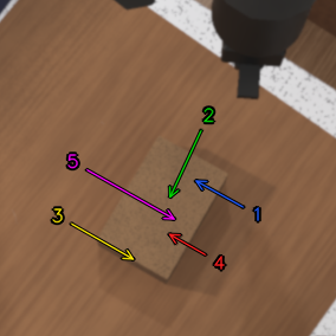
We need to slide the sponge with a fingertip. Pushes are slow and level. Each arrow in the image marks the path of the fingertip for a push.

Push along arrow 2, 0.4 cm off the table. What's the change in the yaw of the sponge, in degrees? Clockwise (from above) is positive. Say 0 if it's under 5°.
0
